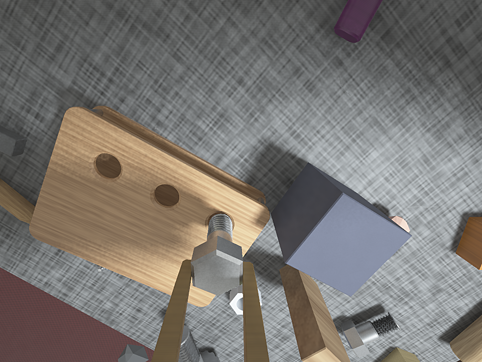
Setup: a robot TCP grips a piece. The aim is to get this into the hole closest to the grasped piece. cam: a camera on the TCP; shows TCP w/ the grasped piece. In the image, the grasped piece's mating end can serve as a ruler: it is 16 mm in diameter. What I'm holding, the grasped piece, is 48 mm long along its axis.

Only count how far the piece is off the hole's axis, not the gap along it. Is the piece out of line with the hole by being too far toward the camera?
Yes

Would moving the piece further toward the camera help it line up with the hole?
No

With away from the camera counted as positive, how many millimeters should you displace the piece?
2 mm

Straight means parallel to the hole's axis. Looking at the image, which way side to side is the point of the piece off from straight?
Left
